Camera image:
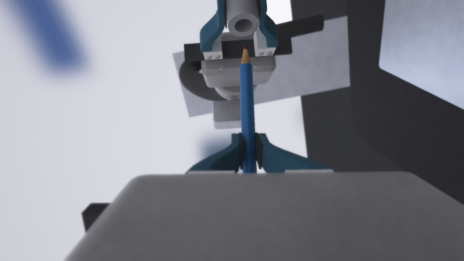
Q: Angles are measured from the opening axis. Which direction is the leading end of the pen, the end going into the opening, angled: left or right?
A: right

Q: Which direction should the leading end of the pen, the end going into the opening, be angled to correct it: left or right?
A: left

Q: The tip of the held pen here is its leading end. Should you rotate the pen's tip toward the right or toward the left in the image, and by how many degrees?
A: Toward the left, 4°

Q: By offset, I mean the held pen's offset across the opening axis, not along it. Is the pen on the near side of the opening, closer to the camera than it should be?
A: No

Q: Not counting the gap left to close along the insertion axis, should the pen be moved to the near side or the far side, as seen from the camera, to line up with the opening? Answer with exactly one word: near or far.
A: near
